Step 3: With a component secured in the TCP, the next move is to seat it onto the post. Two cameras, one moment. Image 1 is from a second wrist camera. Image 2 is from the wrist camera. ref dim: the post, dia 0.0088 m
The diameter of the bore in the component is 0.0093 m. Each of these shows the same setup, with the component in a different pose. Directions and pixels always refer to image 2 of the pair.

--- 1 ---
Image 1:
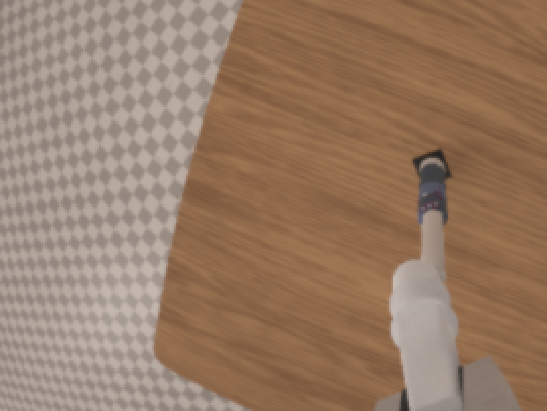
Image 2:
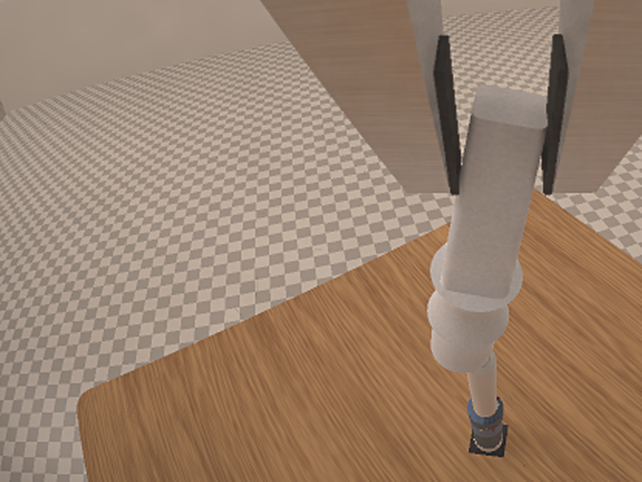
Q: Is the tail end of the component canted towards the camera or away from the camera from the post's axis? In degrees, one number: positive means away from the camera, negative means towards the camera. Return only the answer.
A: 3

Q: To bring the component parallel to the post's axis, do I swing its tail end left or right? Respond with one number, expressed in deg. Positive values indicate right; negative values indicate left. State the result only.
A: -9

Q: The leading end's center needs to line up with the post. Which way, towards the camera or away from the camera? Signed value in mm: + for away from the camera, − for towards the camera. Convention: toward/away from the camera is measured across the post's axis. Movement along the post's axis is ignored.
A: -4
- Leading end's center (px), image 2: x=461, y=345
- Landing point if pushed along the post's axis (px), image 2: x=461, y=347

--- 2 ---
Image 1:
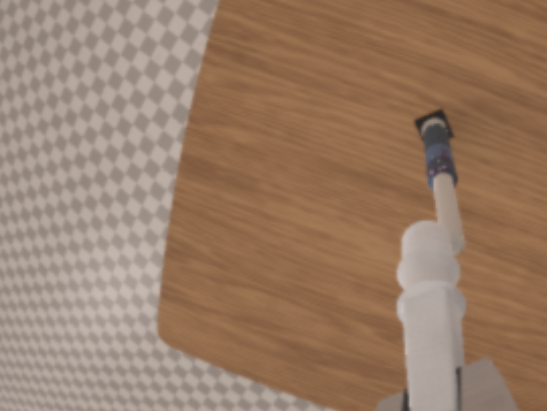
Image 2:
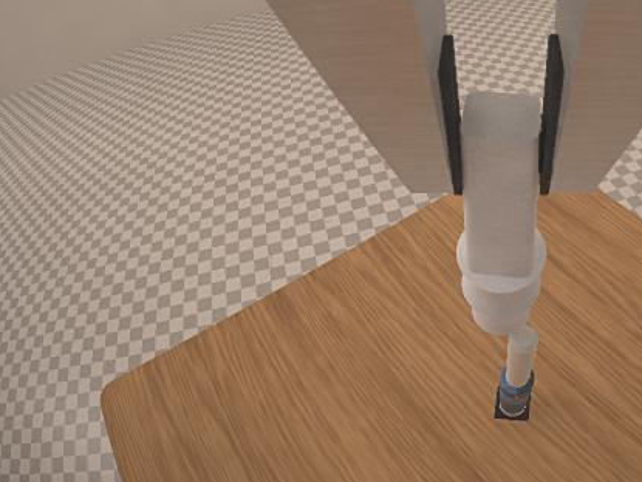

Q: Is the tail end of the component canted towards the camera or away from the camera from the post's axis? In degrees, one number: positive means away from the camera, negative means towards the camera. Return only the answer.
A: 0

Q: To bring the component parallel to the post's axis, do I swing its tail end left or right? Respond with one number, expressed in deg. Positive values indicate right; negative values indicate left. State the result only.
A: 0

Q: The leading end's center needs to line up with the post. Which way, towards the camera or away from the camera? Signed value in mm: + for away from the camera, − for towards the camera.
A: -8
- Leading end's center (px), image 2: x=501, y=308
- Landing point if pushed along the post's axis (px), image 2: x=501, y=311

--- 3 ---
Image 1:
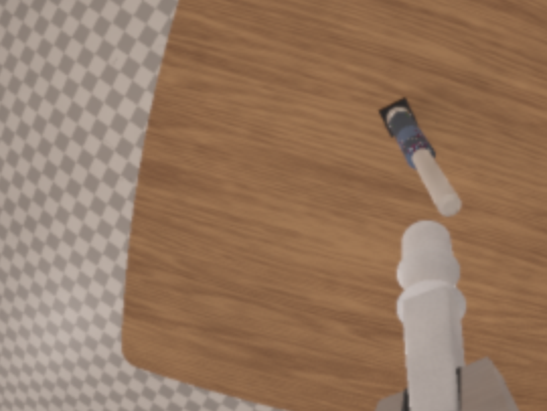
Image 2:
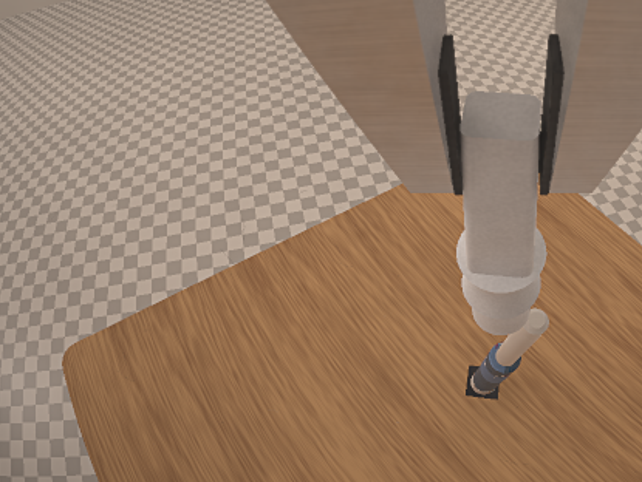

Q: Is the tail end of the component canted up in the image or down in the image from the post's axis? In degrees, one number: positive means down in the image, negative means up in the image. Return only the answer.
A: -2

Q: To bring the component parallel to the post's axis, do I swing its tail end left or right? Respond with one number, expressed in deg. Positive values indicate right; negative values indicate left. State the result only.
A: 9
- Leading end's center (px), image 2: x=501, y=308
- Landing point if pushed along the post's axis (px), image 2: x=495, y=319

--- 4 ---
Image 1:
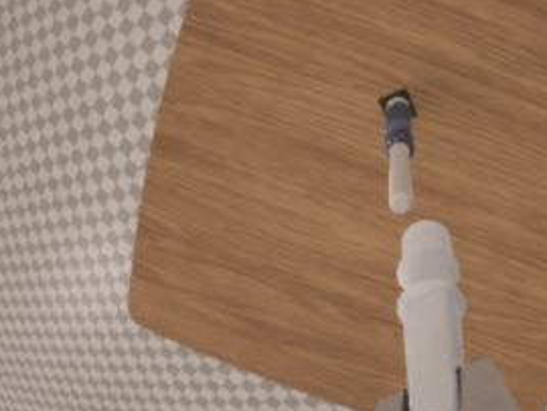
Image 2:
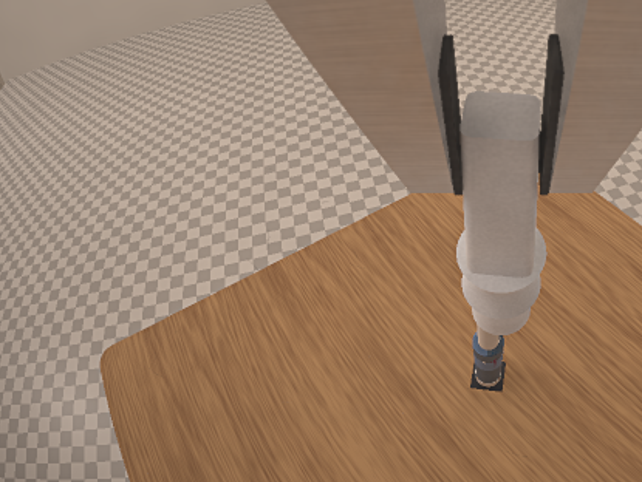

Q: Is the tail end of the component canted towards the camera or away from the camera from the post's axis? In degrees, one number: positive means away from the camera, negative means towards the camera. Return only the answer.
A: 0

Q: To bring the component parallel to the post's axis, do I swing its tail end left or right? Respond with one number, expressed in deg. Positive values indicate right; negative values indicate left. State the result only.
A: 1

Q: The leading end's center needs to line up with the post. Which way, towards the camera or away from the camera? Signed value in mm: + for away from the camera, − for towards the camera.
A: 10
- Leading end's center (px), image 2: x=501, y=308
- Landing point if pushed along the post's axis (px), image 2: x=500, y=323
